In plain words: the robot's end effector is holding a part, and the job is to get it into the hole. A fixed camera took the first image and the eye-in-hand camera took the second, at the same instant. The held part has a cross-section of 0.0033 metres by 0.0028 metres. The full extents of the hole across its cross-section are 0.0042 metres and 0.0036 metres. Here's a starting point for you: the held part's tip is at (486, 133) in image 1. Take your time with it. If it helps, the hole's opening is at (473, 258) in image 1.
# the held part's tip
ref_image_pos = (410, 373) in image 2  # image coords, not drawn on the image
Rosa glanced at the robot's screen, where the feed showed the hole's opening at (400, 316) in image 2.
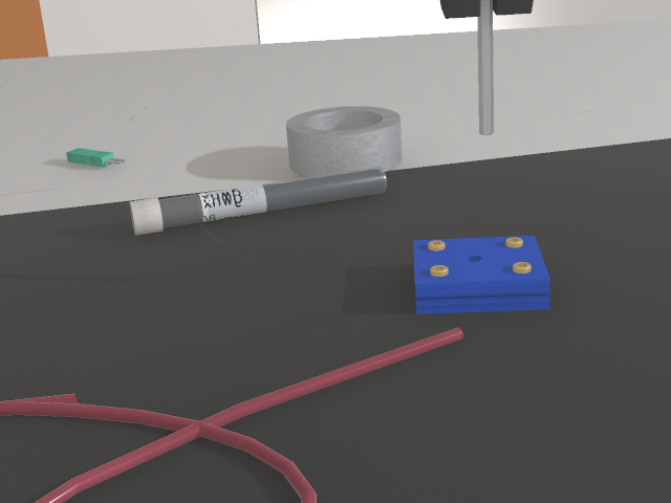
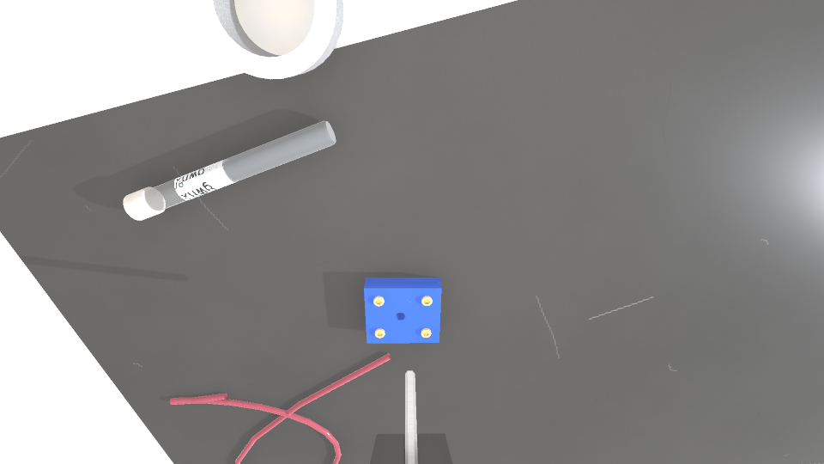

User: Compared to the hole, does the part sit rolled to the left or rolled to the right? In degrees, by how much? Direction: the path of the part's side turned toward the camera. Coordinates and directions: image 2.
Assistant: Can't tell exactly from this view: somewhere between 29° left and 5° right. A closer look or another angle would help.

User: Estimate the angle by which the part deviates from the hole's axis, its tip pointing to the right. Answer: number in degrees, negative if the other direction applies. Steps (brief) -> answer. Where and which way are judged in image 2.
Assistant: Tip at (410, 373)
20 mm back along its center line: (410, 428)
If it were straight, that would be at (411, 428)
The difference has a component of 0.4 px to the left
At about 3.61 px/mm, that's 0.4 / 3.61 = 0.1 mm
Its tail end leans asin(0.1 / 20) = 0° that way
Answer: 0
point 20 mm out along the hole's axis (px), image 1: (472, 176)
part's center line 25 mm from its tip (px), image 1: (485, 19)
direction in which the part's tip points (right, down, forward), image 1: [0.07, 0.92, 0.38]
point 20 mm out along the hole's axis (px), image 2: (400, 352)
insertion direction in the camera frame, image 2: [0.00, -0.42, 0.91]
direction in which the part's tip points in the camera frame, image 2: [0.00, -0.43, 0.90]
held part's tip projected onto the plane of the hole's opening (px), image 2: (408, 316)
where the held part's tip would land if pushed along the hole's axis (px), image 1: (487, 257)

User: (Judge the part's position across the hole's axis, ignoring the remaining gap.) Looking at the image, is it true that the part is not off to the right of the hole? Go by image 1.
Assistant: No

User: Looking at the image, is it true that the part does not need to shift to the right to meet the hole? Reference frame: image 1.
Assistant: Yes
